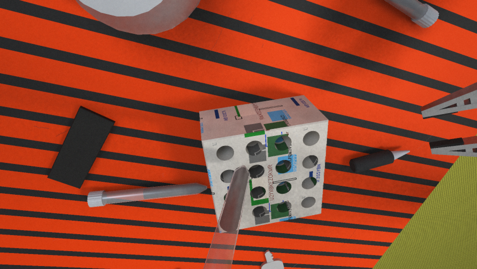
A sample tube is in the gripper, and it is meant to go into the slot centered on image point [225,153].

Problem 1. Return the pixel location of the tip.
[243, 166]

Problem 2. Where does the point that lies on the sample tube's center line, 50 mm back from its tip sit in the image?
[230, 218]

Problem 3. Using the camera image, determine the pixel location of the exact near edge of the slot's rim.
[223, 145]

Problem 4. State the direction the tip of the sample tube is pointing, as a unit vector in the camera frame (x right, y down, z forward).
[0.15, -0.38, 0.91]

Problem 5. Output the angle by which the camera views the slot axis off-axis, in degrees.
34.1 deg

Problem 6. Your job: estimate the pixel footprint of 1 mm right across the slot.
1.5

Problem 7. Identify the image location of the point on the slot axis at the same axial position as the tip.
[226, 161]

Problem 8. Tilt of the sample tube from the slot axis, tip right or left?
Right

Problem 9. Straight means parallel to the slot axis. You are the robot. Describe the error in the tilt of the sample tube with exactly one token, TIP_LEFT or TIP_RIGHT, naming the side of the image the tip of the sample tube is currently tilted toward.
TIP_RIGHT

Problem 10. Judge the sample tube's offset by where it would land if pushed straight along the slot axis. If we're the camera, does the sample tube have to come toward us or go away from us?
toward us

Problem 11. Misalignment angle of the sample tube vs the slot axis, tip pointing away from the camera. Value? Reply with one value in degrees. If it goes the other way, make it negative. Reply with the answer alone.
10.3

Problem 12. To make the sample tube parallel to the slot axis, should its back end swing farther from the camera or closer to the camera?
Farther

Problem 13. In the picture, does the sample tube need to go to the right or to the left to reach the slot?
It needs to go to the left.

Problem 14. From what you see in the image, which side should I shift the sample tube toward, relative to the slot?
The left
